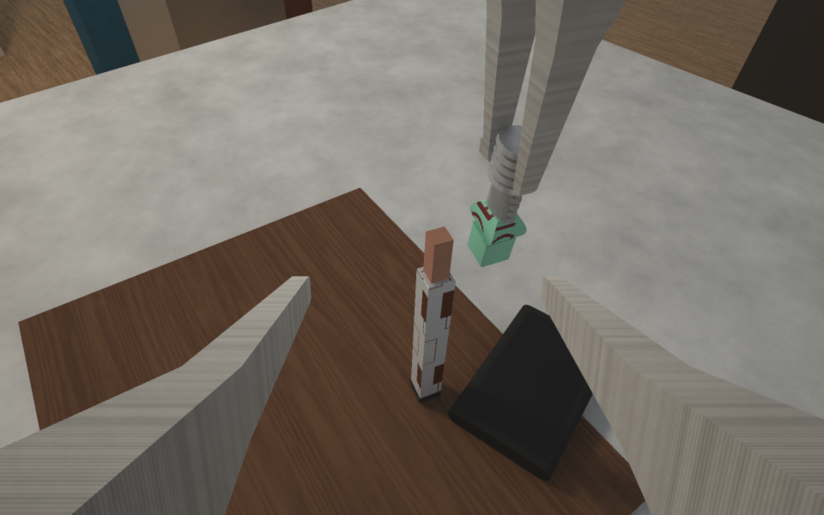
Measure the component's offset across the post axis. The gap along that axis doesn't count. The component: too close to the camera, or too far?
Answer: Too close

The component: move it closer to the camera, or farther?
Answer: Farther

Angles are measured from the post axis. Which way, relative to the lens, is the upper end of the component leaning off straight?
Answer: Toward the lens

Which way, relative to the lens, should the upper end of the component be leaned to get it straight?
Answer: Away from the lens

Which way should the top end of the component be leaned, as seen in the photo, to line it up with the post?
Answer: Left

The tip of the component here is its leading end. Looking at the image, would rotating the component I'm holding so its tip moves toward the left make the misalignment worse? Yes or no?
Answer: Yes

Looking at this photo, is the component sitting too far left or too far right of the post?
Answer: It's sitting too far right.

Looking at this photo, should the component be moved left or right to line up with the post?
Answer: It should be moved left.

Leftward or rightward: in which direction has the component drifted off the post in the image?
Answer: Rightward
